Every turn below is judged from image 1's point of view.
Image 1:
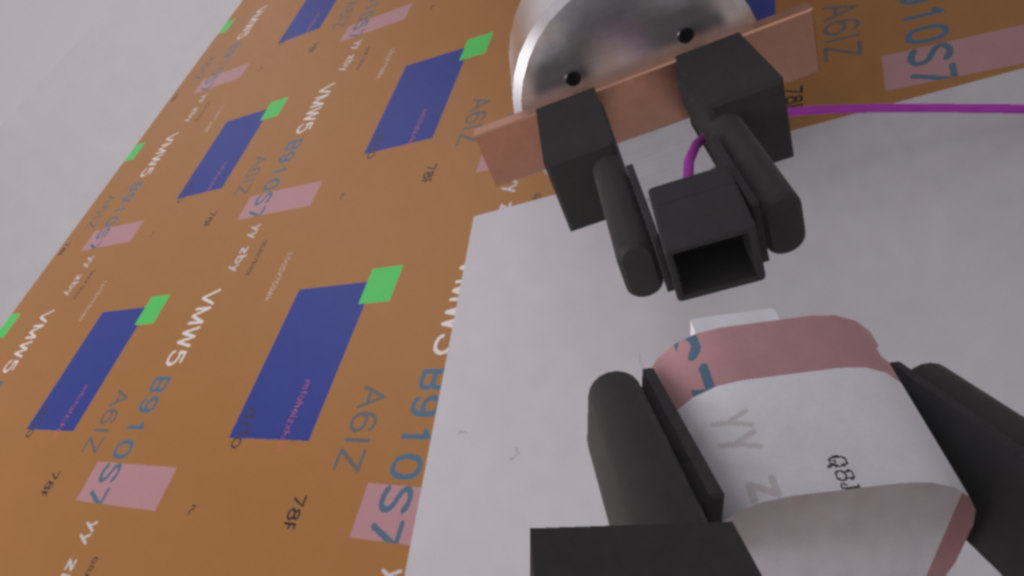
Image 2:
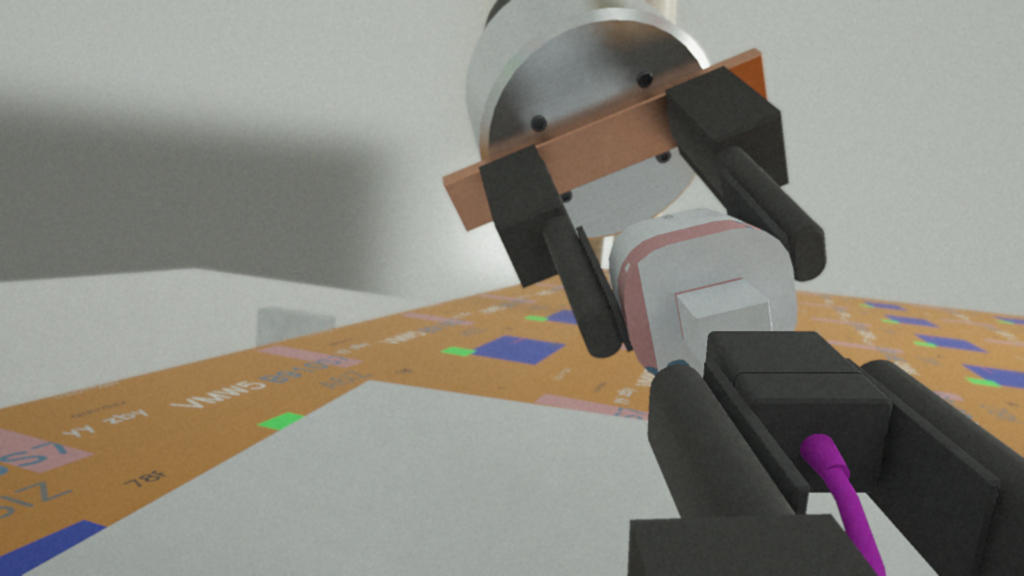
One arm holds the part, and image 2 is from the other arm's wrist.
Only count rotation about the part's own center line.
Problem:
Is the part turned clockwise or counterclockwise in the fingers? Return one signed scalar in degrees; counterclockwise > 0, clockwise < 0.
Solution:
+8

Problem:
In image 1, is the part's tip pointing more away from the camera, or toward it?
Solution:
away
